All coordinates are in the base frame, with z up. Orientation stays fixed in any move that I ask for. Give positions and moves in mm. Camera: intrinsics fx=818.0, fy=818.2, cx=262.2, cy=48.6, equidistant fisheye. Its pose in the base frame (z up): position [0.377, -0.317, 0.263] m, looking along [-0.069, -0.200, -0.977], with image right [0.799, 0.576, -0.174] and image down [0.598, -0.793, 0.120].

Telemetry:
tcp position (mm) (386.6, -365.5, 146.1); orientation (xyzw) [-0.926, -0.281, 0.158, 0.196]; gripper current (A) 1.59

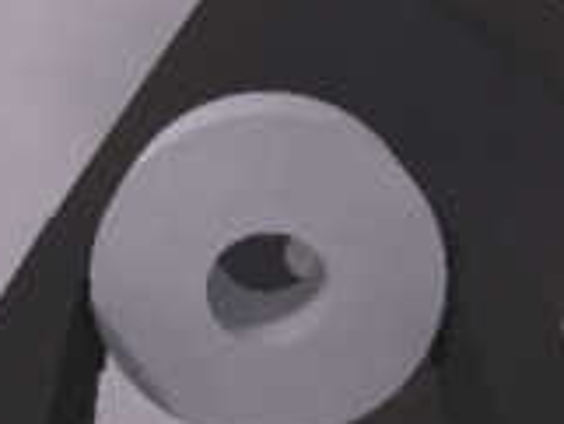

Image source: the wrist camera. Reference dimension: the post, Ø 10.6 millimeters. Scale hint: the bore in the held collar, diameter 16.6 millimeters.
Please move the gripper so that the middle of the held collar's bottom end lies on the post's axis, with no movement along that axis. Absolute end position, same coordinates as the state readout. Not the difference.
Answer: (398.9, -379.1, 146.1)
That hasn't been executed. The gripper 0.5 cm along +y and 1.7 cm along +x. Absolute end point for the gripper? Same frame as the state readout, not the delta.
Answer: (403.6, -360.5, 146.1)
